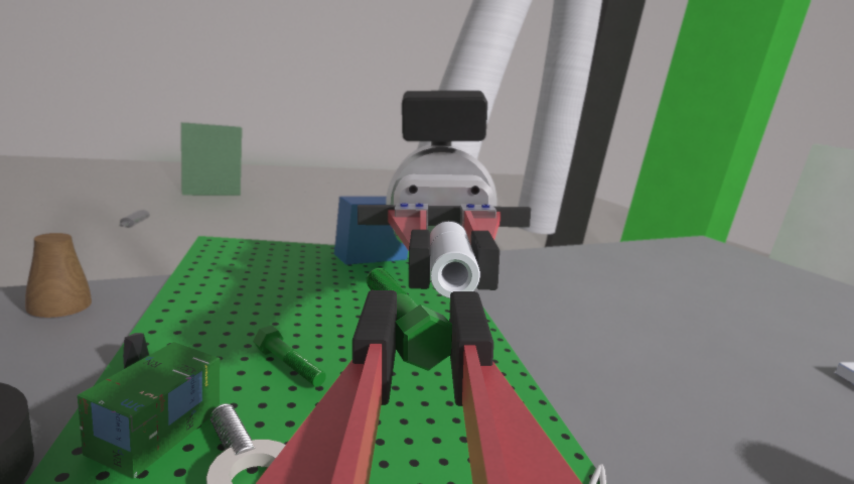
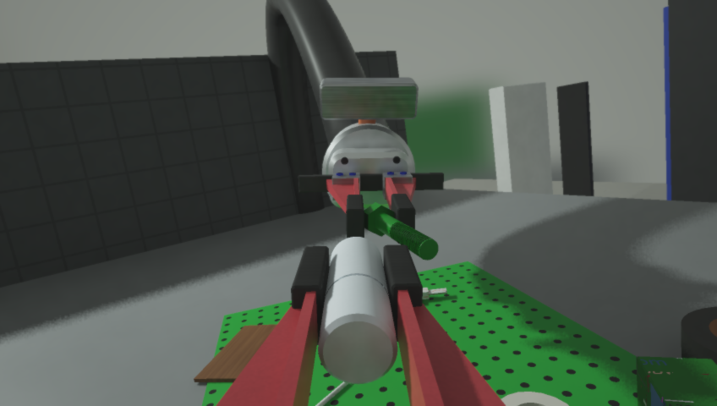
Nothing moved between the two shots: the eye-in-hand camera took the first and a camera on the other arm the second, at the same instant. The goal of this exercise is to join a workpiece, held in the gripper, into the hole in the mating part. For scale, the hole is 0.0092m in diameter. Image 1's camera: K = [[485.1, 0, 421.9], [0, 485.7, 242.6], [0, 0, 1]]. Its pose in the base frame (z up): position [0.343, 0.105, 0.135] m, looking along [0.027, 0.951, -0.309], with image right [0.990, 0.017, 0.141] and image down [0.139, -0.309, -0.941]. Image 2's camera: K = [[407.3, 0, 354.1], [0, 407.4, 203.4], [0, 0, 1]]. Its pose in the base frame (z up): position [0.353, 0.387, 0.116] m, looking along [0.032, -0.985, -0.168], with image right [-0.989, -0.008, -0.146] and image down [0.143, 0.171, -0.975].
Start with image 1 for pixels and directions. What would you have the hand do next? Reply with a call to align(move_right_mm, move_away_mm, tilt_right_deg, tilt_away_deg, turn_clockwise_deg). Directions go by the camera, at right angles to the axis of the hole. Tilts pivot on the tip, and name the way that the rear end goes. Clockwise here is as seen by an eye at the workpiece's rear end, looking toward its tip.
align(25.4, -0.4, -20, 0, 0)
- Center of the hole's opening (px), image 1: (455, 275)
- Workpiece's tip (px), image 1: (377, 279)
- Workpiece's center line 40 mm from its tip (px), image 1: (418, 329)
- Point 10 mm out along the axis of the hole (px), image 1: (456, 285)
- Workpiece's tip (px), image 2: (429, 249)
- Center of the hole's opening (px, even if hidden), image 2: (356, 260)
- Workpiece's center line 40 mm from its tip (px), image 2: (382, 221)
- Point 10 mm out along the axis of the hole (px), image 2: (356, 250)
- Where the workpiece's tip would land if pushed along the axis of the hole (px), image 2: (433, 257)
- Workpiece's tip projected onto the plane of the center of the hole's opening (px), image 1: (379, 272)
